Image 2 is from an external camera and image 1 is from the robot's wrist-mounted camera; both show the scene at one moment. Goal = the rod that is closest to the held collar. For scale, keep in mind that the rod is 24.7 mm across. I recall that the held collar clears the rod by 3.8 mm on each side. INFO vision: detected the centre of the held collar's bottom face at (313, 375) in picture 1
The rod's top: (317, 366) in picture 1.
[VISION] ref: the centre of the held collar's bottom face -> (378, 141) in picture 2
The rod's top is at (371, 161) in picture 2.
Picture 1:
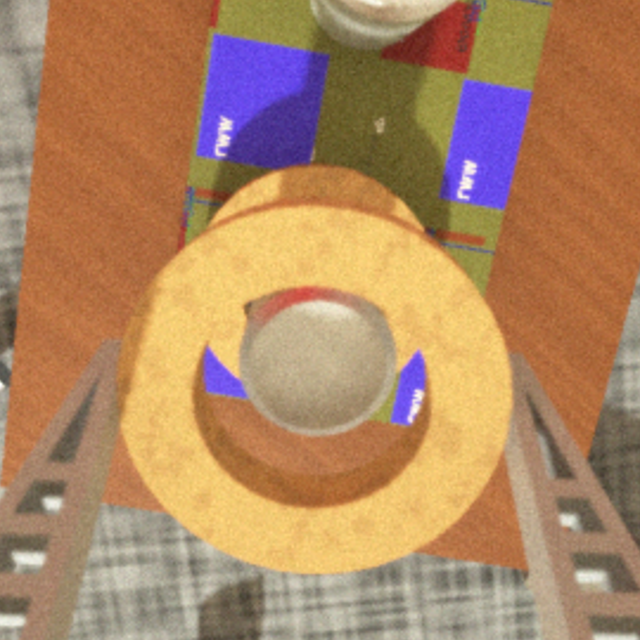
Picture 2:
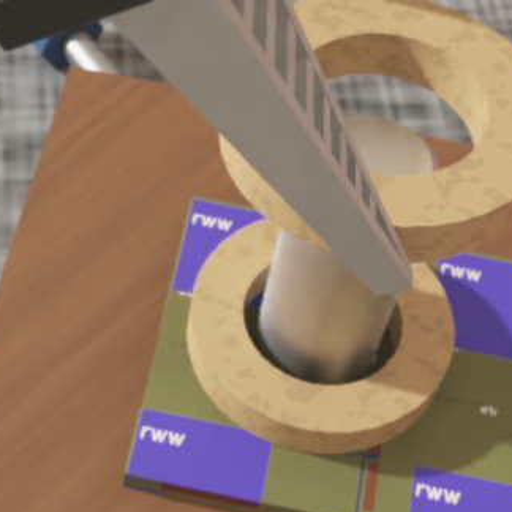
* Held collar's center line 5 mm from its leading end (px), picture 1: (312, 389)
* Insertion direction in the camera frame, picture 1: [0.00, -0.20, 0.98]
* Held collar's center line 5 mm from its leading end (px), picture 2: (383, 119)
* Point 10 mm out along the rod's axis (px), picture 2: (384, 119)
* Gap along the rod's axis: 4.1 mm
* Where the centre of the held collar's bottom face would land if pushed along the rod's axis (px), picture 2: (372, 158)
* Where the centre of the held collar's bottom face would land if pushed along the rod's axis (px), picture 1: (313, 365)
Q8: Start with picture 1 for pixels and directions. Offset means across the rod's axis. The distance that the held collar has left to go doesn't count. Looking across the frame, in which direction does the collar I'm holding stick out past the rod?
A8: To the left.
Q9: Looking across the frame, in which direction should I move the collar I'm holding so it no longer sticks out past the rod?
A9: To the right.
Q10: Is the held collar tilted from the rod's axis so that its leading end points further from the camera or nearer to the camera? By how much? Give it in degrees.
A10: Nearer, 1°
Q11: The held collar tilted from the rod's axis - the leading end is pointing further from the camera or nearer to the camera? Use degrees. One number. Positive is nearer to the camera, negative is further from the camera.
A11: 1
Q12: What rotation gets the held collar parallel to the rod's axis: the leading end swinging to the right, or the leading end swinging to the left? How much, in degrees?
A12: Left, 3°
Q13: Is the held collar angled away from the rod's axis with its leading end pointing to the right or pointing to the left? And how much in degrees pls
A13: Right, 3°
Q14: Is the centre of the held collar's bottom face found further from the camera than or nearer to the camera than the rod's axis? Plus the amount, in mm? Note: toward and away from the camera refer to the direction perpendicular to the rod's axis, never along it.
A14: Nearer, 0.2 mm
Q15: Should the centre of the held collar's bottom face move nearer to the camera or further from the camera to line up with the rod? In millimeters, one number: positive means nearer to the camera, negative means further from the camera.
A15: -0.2
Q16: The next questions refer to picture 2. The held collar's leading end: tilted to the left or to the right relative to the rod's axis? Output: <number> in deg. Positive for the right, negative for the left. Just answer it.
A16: 2
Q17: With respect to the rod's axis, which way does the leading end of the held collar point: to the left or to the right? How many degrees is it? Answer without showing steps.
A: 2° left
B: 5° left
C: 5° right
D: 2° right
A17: D
